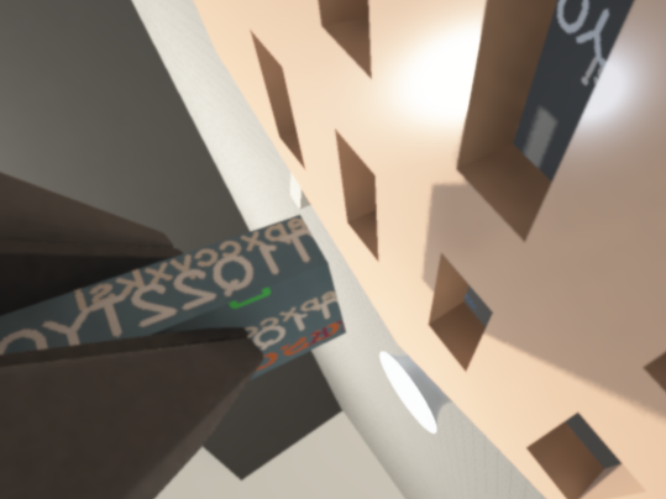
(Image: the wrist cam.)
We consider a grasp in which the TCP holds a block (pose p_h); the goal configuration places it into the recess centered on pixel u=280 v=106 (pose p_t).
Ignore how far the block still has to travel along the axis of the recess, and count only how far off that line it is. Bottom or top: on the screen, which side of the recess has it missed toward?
bottom
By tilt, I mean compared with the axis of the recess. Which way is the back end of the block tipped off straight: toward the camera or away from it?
The back end is tipped away from the camera.
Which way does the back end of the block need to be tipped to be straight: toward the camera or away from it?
The back end needs to be tipped toward the camera.
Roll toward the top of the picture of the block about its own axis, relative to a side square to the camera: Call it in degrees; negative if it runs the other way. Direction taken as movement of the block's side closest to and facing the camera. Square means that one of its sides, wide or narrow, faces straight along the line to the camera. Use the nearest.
+31
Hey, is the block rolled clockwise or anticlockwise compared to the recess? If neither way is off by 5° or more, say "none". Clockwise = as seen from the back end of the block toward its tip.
none
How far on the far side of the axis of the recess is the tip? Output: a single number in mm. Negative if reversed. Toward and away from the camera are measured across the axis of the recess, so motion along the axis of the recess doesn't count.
-23.7
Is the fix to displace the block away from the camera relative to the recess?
Yes
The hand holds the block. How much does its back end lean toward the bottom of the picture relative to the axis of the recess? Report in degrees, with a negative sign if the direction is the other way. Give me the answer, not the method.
-4
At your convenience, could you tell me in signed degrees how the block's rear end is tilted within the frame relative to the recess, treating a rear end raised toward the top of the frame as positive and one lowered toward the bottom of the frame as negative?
+4°
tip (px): [326, 280]
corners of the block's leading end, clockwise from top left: [300, 214], [328, 262], [346, 332], [324, 293]
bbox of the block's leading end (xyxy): [300, 214, 346, 332]
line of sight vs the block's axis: 84°
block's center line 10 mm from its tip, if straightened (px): [252, 318]
